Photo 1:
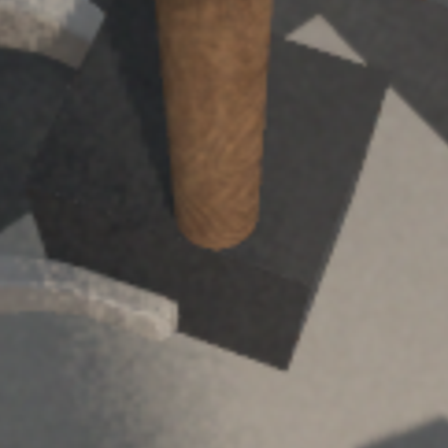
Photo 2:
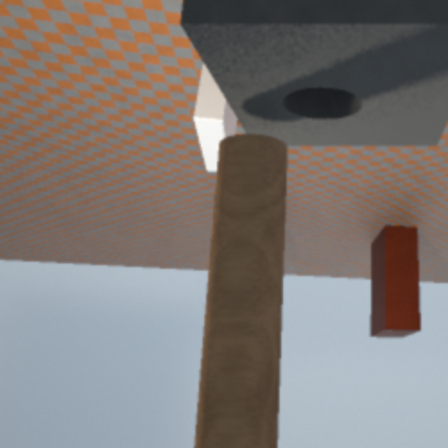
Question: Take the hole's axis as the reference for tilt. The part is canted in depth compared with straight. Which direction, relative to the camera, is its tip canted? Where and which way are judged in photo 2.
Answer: Away from the camera

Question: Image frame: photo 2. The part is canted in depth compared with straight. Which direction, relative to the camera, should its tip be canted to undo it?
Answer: Toward the camera

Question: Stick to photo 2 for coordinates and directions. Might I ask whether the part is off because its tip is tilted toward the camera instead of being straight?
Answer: No

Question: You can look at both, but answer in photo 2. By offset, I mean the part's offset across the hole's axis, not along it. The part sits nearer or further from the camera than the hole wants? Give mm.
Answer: Further, 7.5 mm.

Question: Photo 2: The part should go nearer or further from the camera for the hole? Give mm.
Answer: Nearer, 7.5 mm.

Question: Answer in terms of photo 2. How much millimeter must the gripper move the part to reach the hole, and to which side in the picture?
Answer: 12.3 mm to the right

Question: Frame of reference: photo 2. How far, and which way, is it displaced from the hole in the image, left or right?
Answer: 12.3 mm left
